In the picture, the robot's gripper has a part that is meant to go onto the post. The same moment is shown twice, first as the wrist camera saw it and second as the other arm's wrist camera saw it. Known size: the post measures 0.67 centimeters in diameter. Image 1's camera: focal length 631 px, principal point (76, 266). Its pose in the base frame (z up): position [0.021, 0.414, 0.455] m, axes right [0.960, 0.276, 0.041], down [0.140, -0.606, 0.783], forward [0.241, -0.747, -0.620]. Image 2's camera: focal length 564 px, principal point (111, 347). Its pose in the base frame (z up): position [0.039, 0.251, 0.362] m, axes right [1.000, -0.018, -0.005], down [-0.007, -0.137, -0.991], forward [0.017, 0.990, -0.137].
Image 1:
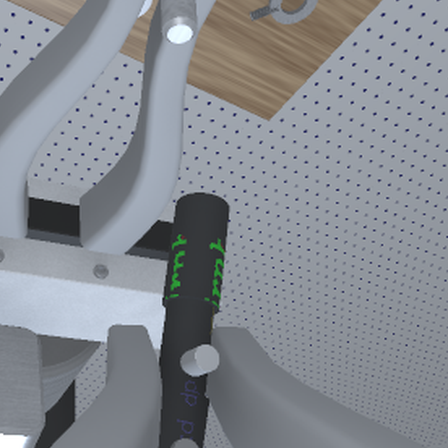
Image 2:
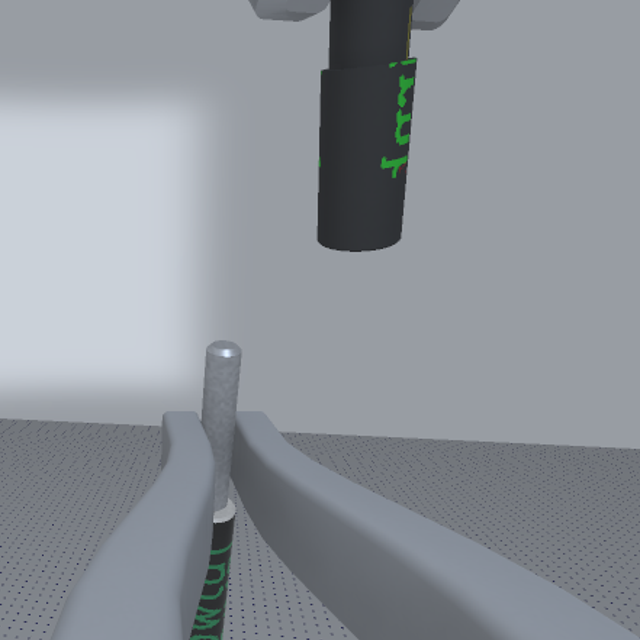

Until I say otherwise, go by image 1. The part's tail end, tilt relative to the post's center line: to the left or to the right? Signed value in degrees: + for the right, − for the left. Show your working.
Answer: Leading end at (202, 205)
30 mm back along its center line: (185, 344)
If it were straight, that would be at (211, 345)
The difference has a component of 25.3 px to the left
At about 5.45 px/mm, that's 25.3 / 5.45 = 4.6 mm
Its tail end leans asin(4.6 / 30) = 9° that way, so its leading end points to the right
Final answer: -9
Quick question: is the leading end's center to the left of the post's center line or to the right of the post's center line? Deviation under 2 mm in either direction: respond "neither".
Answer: Right
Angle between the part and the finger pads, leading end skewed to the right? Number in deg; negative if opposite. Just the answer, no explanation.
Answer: 10
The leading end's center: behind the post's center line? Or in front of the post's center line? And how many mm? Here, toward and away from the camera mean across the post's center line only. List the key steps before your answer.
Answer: Image 1: leading end at (202, 205), post at (179, 34)
Image 2: leading end at (358, 240), post at (224, 344)
Let g be the gap along the axis, d the offset away from image 1's camera, and s the offset to the right in image 1
s ≈ 2.5 mm
In image 1 it looks 33.6 mm out along the axis: 0.72 g + 0.7 d - 0.01 s = 33.6
In image 2 it looks 16.3 mm out along the axis: 0.93 g - 0.28 d + 0.24 s = 16.3
Solving: g = 23.9 mm, d = 23.4 mm
Final answer: Behind, 23.4 mm
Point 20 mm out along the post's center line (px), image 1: (184, 120)
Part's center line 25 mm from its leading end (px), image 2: (368, 41)
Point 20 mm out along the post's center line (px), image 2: (233, 240)
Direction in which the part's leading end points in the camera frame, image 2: [0.14, 0.89, 0.44]
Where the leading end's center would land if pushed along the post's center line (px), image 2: (332, 391)
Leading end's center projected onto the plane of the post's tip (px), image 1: (196, 111)
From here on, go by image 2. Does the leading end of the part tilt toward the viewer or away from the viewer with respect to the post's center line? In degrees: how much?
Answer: Away, 6°
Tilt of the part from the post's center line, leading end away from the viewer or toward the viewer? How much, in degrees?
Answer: Away, 6°
